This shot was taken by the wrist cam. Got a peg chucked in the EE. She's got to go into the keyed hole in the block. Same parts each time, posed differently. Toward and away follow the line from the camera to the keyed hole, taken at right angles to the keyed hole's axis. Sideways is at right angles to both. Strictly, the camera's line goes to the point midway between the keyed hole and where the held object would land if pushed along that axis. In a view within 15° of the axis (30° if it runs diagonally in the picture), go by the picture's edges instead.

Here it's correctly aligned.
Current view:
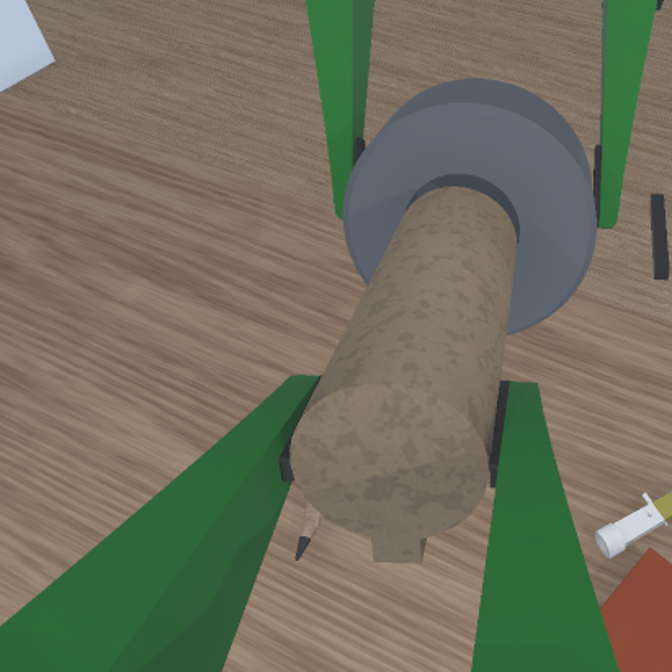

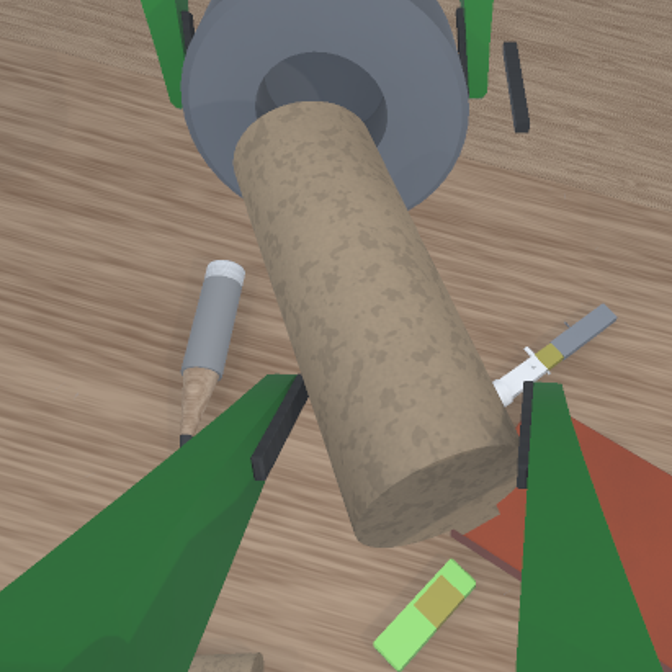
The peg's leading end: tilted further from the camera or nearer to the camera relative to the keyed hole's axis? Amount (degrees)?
11° nearer
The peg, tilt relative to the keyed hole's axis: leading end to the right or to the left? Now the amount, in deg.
18° left
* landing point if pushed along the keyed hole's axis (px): [309, 117]

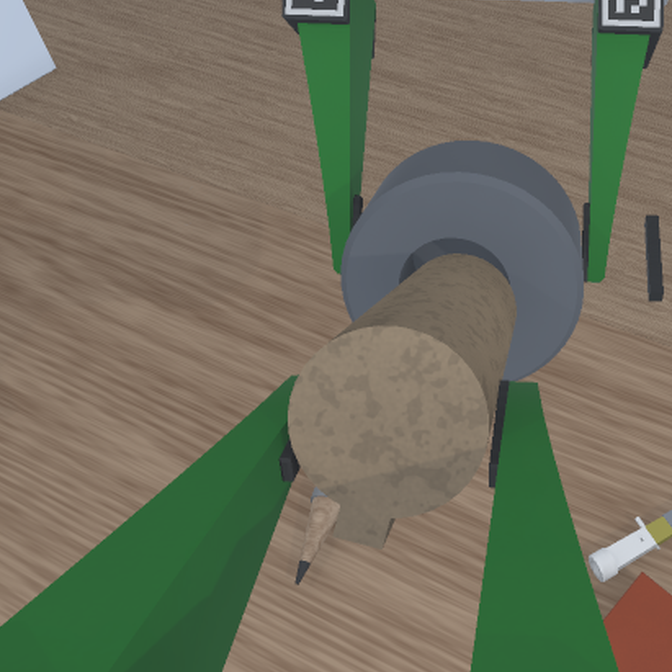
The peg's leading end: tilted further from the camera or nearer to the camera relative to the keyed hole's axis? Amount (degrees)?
16° further
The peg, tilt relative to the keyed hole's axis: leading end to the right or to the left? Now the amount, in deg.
4° right
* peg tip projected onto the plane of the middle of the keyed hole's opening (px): [464, 290]

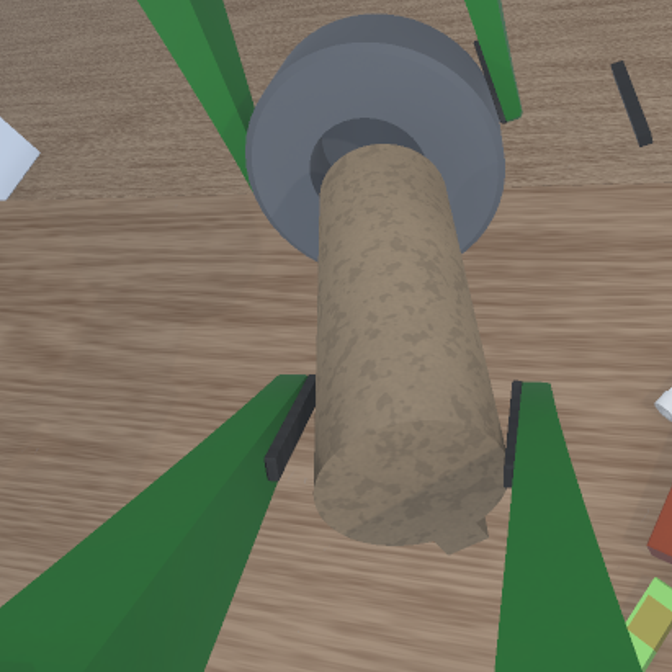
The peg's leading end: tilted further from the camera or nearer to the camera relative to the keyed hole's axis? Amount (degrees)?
4° nearer
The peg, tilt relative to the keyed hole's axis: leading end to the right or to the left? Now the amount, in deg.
8° left
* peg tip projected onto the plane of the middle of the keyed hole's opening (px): [390, 167]

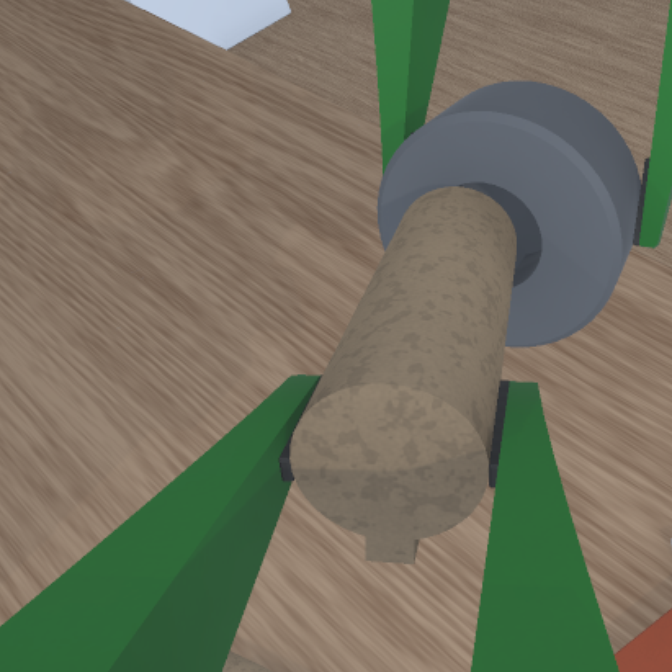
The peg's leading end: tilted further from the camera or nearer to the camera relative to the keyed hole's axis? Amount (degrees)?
12° further
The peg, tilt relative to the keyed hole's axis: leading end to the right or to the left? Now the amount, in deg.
10° left
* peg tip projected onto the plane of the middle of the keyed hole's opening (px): [467, 232]

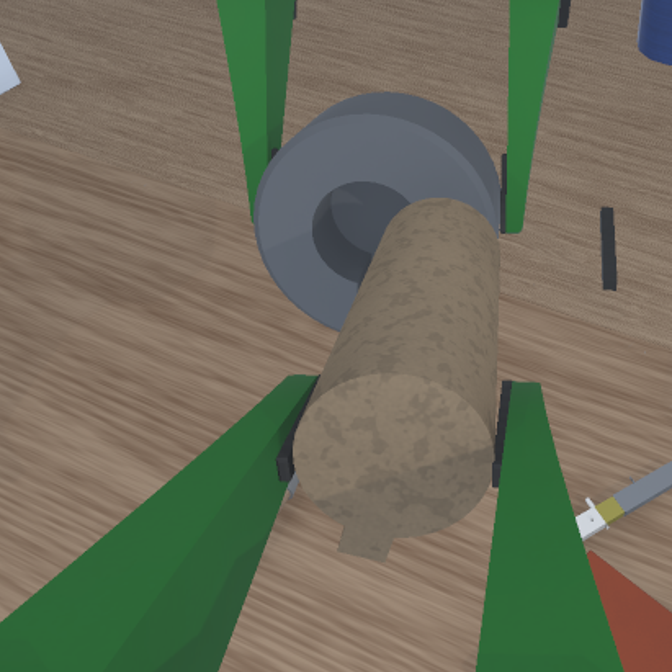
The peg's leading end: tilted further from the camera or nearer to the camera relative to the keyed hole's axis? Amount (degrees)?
2° further
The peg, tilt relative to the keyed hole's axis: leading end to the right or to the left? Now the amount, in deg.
1° left
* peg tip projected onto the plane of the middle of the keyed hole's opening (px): [448, 228]

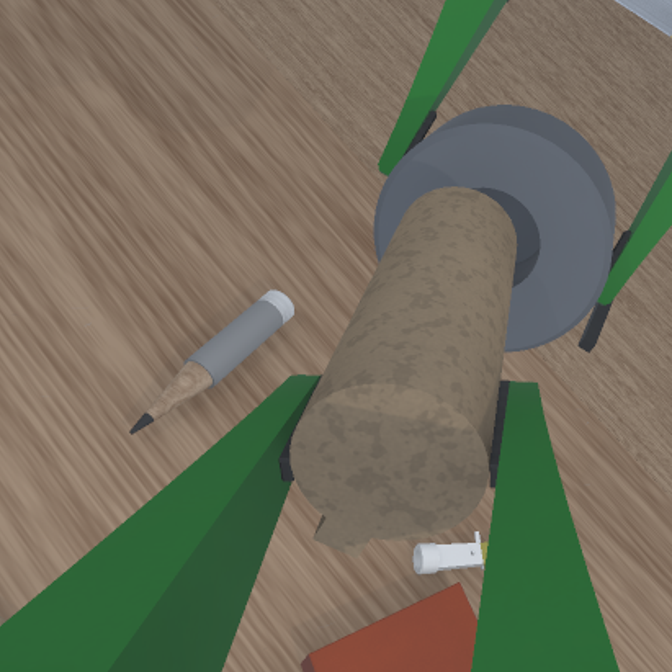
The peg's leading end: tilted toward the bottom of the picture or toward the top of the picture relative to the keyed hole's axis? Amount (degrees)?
4° up
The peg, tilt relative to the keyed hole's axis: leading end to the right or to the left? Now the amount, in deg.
6° left
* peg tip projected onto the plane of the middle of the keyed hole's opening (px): [471, 222]

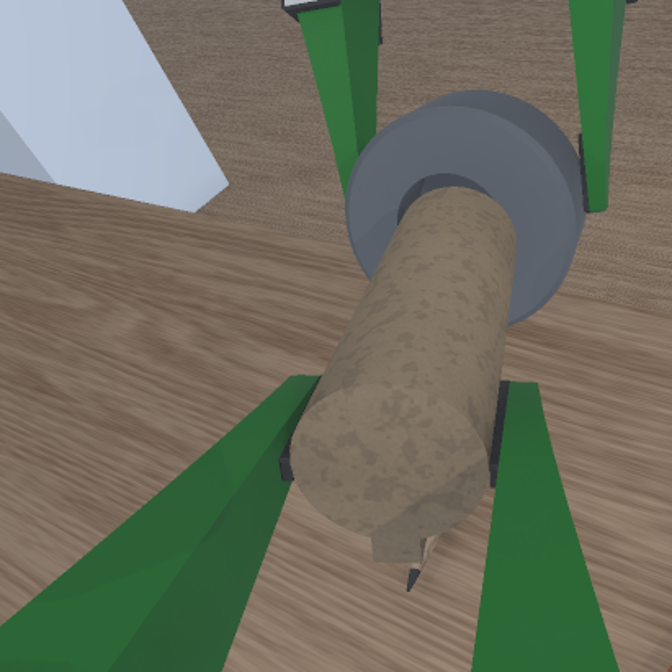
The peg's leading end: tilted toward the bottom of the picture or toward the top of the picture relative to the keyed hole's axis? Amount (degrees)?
4° up
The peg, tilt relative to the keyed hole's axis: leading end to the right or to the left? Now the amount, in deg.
8° left
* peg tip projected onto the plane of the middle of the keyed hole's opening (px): [478, 217]
